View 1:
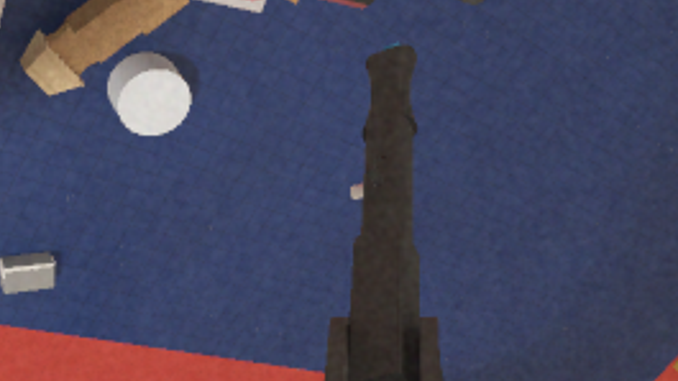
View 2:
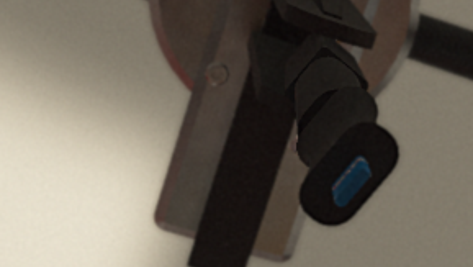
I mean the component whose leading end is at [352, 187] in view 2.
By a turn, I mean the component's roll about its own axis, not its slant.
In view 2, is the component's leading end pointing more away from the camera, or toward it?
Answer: toward

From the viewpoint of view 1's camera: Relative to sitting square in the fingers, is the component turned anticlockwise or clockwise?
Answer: anticlockwise

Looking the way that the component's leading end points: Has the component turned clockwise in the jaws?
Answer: no

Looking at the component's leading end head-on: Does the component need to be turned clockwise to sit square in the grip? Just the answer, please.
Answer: no

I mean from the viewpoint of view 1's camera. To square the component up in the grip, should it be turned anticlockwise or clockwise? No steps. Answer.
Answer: clockwise
